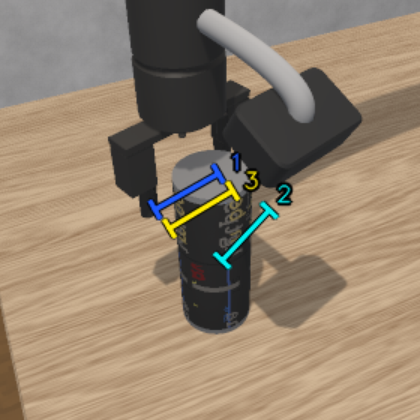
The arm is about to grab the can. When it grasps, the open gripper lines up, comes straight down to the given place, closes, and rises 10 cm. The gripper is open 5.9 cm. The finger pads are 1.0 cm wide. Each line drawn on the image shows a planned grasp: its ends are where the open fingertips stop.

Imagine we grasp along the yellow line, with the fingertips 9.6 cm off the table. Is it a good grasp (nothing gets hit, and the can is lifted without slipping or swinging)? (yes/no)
yes
